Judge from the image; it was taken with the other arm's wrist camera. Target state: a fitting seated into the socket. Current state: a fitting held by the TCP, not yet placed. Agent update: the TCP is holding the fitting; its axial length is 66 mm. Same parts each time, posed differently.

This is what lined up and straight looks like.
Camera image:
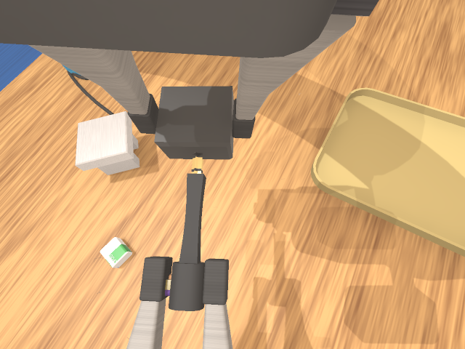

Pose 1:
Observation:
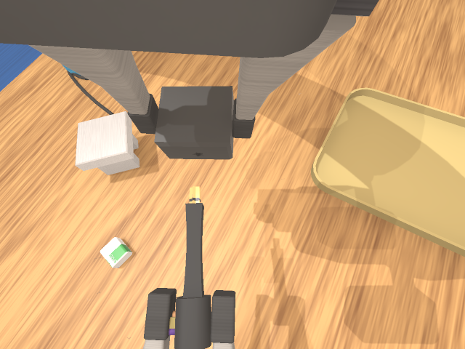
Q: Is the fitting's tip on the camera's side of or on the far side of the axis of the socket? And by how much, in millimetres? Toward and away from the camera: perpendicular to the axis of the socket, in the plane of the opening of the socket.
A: far side, 5 mm
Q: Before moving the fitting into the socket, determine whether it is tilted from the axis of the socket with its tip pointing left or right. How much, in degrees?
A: left, 4°
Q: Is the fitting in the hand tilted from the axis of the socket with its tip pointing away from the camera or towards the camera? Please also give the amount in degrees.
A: away, 6°
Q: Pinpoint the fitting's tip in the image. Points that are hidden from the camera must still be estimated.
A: [195, 187]
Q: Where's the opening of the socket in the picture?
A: [198, 154]
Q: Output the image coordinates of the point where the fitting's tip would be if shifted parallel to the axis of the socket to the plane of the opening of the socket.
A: [197, 157]

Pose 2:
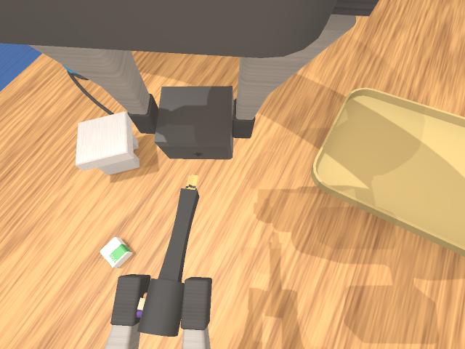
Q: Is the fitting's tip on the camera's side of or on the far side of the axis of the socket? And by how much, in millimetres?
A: far side, 4 mm
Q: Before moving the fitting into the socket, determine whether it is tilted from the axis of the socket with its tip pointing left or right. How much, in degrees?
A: right, 7°
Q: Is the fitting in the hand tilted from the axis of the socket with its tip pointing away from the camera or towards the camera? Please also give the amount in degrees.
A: away, 12°
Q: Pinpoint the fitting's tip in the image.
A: [194, 176]
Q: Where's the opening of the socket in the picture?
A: [198, 154]
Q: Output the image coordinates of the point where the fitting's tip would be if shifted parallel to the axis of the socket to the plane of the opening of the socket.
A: [195, 156]

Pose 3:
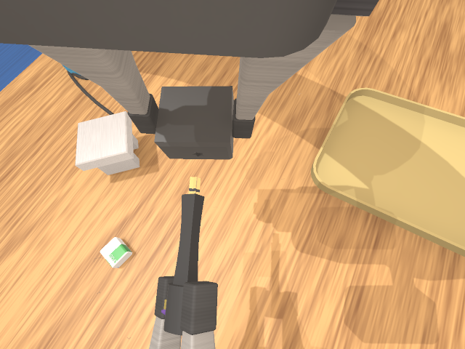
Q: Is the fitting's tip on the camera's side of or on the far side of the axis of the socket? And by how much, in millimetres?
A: far side, 3 mm
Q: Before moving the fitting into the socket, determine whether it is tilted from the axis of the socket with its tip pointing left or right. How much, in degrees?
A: 0°
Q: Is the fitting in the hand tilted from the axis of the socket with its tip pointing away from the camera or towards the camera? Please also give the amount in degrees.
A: 0°
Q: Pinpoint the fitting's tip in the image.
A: [194, 177]
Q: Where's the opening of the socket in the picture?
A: [198, 154]
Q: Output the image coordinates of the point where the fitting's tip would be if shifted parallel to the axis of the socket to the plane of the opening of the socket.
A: [196, 156]

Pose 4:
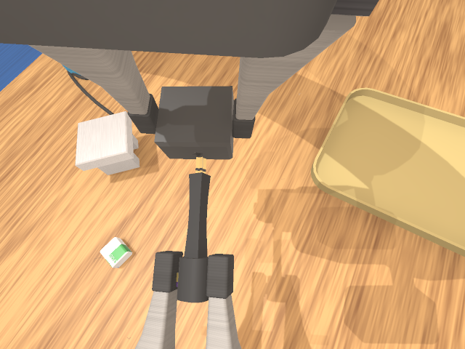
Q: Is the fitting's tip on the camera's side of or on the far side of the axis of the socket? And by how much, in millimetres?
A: far side, 5 mm
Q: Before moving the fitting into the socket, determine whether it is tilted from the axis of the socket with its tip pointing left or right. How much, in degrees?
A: left, 1°
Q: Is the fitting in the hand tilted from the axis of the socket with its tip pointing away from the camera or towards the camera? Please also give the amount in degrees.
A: towards, 1°
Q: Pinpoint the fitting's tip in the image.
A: [200, 158]
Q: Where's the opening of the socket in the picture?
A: [198, 154]
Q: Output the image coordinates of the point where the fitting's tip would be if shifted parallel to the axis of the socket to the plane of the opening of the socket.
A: [200, 157]

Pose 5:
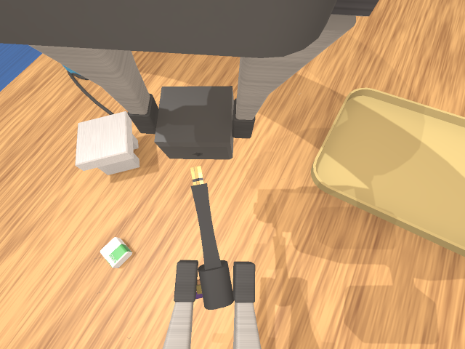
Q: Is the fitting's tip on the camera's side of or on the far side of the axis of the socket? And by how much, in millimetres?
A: far side, 1 mm
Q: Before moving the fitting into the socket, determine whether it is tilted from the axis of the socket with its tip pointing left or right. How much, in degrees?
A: left, 14°
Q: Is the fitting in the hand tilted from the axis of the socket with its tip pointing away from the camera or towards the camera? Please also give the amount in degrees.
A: towards, 11°
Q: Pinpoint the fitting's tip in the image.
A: [196, 166]
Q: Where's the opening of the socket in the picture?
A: [198, 154]
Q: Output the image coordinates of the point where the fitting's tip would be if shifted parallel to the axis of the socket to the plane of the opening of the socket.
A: [197, 154]

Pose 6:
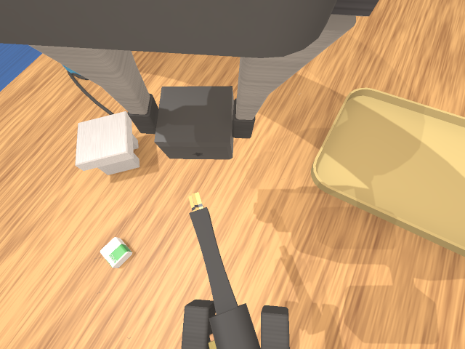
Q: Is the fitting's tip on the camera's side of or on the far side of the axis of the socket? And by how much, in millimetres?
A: camera's side, 4 mm
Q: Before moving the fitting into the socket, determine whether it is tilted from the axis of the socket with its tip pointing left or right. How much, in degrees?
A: left, 19°
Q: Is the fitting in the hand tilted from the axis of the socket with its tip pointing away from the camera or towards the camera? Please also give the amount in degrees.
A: away, 14°
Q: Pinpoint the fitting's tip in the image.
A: [194, 194]
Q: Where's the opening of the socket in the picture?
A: [198, 154]
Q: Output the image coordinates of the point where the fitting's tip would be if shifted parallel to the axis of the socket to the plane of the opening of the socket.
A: [197, 151]
